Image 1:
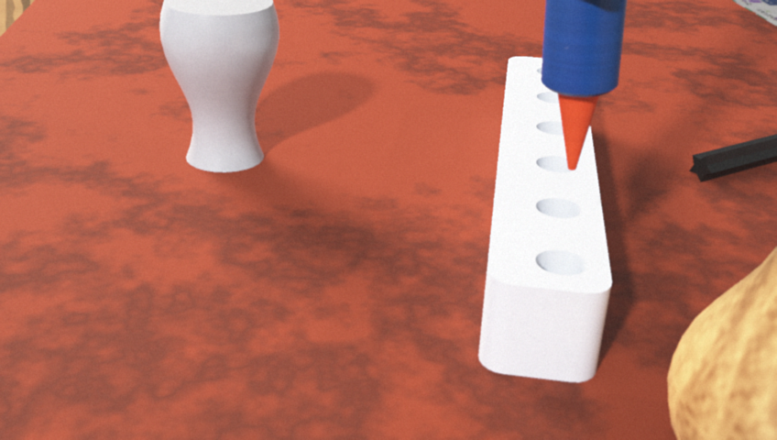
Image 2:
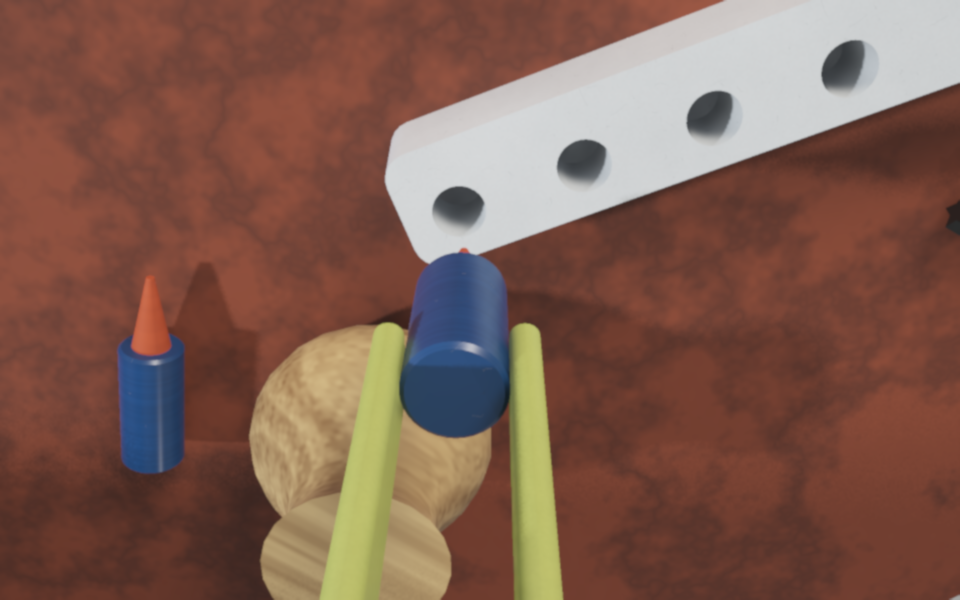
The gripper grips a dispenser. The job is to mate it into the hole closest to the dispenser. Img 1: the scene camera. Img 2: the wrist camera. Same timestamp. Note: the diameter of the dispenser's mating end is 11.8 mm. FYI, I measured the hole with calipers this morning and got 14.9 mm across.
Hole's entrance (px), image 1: (561, 262)
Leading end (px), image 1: (572, 168)
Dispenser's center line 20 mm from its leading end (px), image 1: (577, 99)
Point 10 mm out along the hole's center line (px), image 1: (565, 231)
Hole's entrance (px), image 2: (459, 211)
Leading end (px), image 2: (464, 251)
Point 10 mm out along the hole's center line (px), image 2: (459, 225)
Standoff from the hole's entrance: 29 mm
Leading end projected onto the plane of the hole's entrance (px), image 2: (462, 208)
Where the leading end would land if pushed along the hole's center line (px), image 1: (558, 260)

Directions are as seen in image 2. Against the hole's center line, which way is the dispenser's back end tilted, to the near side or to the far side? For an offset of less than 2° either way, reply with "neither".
Near side

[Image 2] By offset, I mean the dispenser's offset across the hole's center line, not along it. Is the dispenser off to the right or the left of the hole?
It's off to the right.

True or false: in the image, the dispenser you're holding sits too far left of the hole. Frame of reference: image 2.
False

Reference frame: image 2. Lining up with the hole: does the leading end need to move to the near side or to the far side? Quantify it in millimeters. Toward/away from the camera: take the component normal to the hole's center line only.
1 mm to the far side

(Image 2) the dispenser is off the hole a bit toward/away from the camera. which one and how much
toward, 1 mm

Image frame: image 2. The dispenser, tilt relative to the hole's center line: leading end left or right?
Right

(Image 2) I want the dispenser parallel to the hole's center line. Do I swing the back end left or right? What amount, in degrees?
2° right
